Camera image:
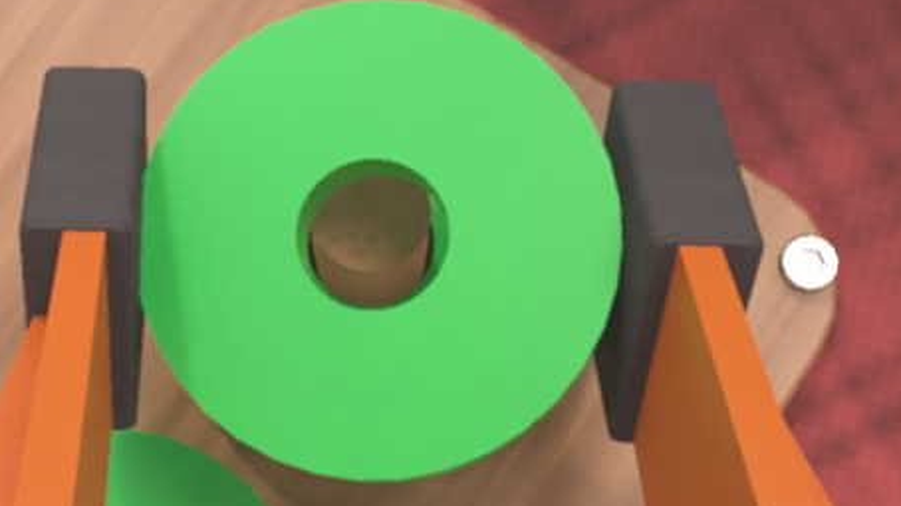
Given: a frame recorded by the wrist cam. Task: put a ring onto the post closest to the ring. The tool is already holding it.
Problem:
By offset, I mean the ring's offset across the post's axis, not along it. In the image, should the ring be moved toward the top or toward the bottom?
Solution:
Top
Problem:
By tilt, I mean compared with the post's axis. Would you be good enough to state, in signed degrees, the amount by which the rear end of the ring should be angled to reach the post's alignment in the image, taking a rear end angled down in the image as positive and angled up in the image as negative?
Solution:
-3°
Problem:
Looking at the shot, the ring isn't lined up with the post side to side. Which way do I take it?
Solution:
Left
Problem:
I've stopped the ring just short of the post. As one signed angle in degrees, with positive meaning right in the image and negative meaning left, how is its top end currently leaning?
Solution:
-5°
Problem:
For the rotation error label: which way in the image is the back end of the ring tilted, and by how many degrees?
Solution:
Left, 5°
